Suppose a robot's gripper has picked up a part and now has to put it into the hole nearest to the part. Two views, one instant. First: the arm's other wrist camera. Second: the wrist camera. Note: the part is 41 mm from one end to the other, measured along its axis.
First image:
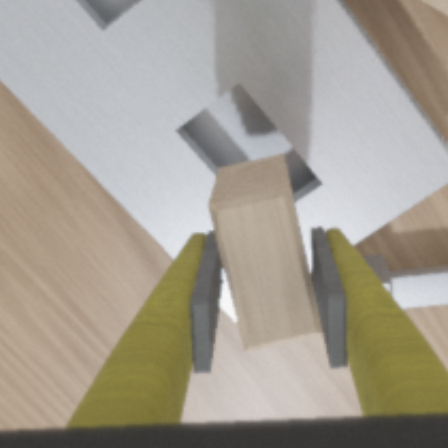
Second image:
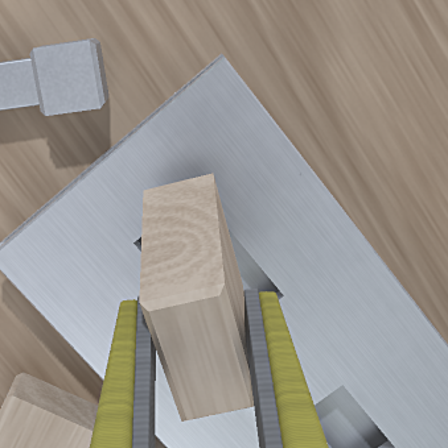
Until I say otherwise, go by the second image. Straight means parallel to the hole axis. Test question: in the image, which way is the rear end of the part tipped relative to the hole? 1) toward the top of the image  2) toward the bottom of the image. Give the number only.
2

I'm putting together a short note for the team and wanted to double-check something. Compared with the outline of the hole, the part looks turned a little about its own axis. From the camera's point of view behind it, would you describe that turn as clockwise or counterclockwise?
Clockwise

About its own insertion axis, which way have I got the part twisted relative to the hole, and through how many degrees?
Clockwise, through 25 degrees.

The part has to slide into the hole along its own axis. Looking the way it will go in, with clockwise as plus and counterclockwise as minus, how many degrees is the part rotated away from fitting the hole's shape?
+25°

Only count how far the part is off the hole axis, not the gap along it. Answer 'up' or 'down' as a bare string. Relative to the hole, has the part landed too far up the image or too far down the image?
up

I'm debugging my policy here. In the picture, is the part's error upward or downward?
Upward

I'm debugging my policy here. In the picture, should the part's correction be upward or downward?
Downward

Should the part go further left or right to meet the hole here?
right

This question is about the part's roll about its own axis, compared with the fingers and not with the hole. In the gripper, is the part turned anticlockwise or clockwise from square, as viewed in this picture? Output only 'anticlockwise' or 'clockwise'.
anticlockwise

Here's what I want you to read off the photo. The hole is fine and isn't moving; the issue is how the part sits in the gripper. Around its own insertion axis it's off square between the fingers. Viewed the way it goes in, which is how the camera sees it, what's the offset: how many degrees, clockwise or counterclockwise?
11 degrees counterclockwise

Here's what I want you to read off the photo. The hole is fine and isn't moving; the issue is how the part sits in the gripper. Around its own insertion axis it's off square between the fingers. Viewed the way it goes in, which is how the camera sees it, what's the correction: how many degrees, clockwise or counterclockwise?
11 degrees clockwise
